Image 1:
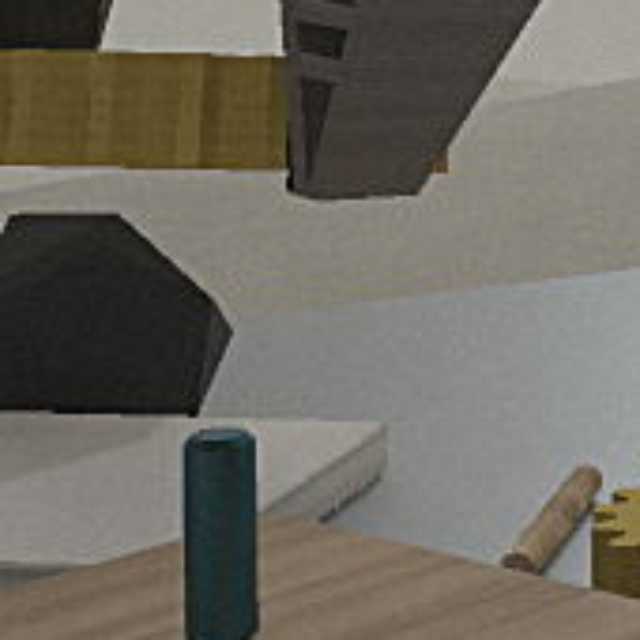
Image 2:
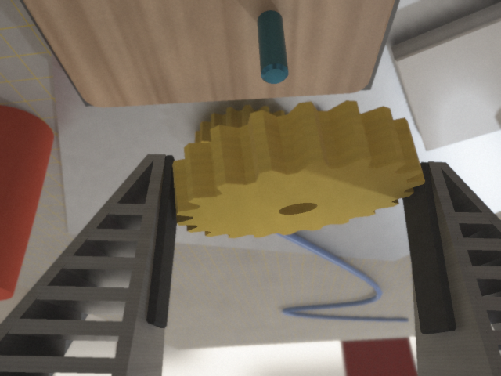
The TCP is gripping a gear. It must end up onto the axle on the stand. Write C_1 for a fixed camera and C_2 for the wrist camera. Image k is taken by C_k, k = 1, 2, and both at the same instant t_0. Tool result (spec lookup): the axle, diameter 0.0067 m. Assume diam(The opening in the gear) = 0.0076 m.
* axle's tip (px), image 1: [219, 433]
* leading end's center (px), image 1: [188, 167]
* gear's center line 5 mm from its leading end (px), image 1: [191, 114]
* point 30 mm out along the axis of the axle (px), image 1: [213, 117]
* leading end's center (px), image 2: [289, 163]
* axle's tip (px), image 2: [274, 76]
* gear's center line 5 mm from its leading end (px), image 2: [293, 186]
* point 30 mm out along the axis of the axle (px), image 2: [285, 188]
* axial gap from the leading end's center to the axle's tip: 25 mm
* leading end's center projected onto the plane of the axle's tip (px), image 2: [280, 70]
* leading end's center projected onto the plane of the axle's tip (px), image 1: [192, 436]

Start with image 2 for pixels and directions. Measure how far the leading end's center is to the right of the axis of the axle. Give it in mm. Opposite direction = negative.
1

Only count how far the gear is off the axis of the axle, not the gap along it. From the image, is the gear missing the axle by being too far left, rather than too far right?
No

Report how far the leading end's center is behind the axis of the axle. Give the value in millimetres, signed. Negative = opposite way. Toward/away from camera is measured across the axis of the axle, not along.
-2

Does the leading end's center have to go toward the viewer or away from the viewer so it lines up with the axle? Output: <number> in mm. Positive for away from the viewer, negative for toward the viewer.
2

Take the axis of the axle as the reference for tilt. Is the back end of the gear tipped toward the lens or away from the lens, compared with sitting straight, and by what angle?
Away from the lens, 10°

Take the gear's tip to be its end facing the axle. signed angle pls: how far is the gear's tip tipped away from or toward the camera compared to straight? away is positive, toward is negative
-10°

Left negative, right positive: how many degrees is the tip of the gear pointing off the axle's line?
-4°

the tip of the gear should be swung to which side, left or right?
right

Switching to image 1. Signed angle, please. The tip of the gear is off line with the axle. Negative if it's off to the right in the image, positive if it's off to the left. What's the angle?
4°

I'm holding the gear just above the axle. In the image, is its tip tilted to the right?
No
